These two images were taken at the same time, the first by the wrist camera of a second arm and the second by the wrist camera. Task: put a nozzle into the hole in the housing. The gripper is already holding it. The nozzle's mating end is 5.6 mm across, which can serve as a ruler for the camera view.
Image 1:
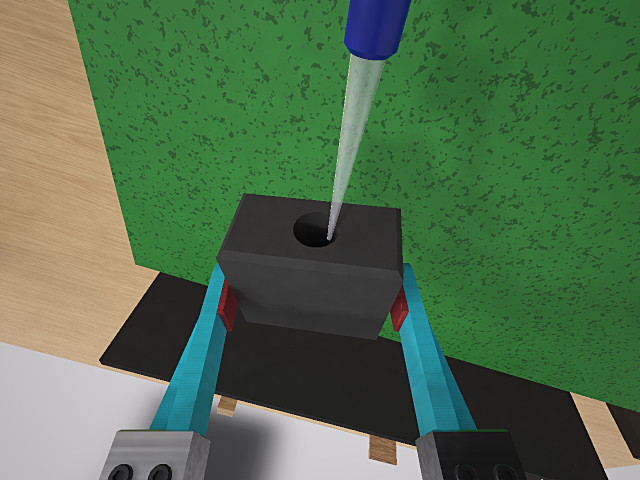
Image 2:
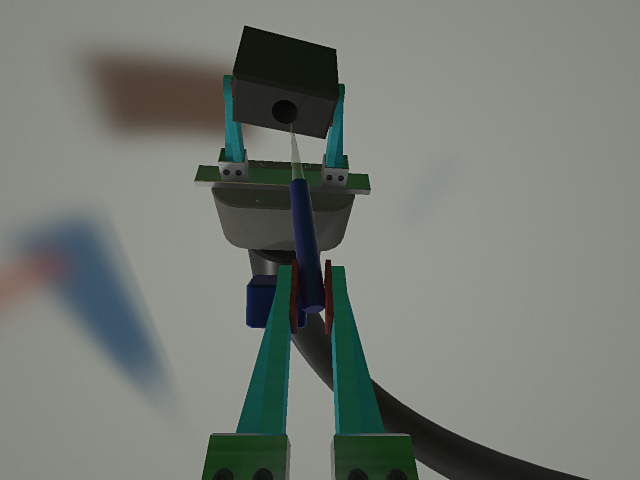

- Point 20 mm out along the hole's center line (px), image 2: (282, 139)
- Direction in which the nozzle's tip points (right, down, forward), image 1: [-0.10, 0.64, 0.76]
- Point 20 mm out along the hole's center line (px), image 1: (316, 172)
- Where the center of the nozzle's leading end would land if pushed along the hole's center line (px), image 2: (291, 121)
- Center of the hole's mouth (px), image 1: (316, 228)
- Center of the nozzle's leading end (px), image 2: (291, 124)
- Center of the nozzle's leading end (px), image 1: (329, 238)
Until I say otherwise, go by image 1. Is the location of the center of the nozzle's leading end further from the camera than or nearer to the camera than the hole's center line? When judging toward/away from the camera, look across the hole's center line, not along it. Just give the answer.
Nearer
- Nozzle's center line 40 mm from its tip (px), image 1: (364, 76)
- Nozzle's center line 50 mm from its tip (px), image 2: (300, 195)
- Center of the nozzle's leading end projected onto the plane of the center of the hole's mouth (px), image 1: (328, 243)
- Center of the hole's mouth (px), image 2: (285, 112)
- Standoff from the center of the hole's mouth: 2 mm
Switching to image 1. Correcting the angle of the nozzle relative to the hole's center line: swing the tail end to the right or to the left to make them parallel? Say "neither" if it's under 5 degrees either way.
Left
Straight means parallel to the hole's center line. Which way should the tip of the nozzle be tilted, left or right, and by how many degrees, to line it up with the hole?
Right, 6 degrees
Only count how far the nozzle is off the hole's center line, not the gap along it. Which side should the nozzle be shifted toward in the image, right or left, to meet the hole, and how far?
Left, 4 mm
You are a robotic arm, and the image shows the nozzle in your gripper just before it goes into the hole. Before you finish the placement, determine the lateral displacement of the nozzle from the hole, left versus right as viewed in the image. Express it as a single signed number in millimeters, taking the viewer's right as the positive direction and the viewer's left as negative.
+4 mm
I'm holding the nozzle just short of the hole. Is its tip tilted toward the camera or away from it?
Toward the camera.
